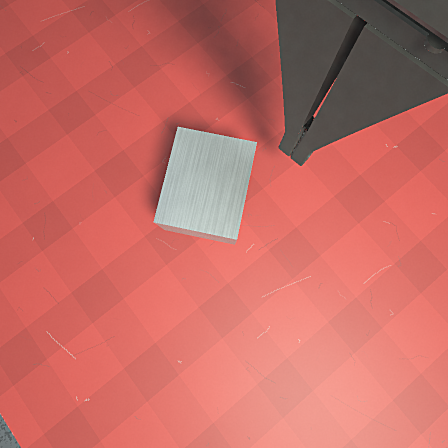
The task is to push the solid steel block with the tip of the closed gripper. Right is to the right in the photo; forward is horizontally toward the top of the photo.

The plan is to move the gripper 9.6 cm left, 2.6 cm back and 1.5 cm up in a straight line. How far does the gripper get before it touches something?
All the way
